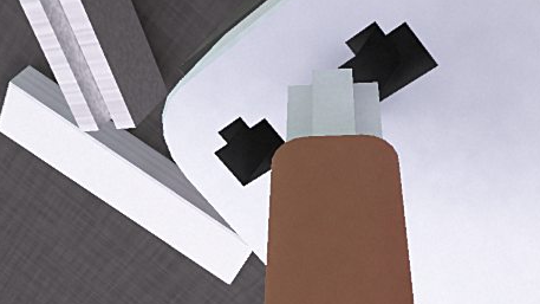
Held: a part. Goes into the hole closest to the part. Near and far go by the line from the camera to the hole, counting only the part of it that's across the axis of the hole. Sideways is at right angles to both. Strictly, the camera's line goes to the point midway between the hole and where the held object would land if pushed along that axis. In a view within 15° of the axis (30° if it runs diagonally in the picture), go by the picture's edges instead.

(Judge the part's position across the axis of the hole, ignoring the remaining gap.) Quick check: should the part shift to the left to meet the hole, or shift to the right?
It should shift to the right.
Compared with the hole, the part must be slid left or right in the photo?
Right
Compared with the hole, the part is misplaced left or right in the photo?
Left
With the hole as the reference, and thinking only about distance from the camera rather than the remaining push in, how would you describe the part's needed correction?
Closer to the camera
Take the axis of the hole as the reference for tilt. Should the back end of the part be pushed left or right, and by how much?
Left, 20°
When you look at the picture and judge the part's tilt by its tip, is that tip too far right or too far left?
The tip is too far left.
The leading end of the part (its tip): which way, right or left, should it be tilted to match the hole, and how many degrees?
Right, 20°
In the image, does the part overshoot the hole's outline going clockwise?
Yes.
